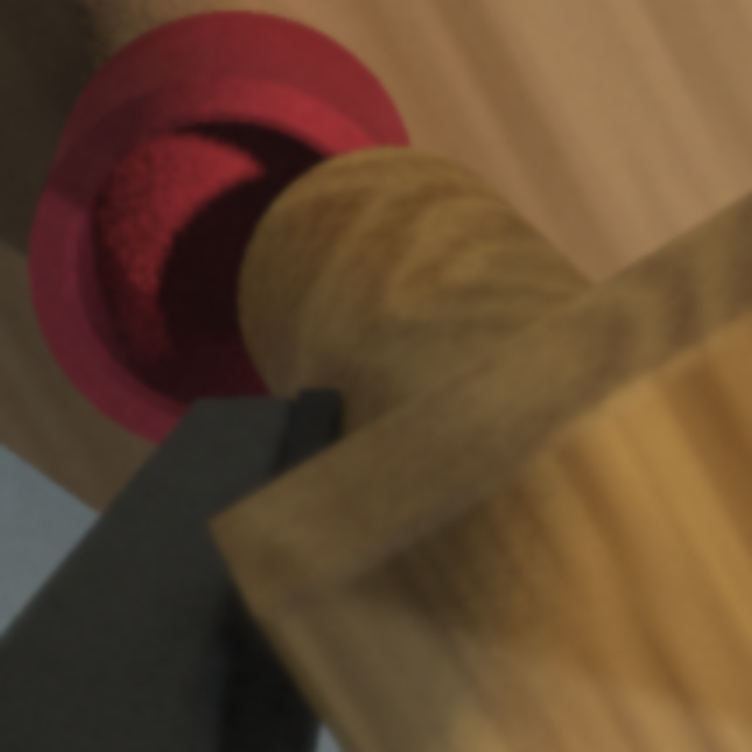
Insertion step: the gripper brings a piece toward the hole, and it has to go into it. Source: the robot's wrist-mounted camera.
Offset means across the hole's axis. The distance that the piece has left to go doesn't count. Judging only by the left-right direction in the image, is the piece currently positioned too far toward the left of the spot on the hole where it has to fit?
No
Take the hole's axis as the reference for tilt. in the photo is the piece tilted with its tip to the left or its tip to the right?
left
